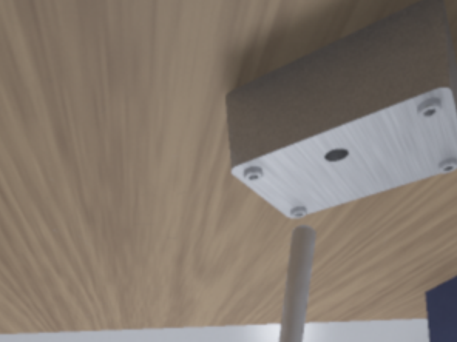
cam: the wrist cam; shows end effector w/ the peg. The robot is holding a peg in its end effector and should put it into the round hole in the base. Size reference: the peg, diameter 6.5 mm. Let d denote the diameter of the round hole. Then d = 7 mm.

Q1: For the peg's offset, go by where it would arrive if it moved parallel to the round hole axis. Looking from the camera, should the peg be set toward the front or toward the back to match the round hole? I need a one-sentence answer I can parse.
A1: It should be set toward the back.
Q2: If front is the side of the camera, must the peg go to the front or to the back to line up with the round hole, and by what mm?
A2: To the back, 9 mm.
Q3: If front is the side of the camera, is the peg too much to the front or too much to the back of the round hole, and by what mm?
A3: Too much to the front, 9 mm.
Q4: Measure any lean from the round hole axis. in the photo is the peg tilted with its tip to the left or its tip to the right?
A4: right
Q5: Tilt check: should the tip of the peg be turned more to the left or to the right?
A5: left
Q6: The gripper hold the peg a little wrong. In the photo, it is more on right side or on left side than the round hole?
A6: Left side
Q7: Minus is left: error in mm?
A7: -10 mm
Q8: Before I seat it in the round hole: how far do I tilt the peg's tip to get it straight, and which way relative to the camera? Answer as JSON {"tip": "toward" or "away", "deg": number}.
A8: {"tip": "toward", "deg": 3}
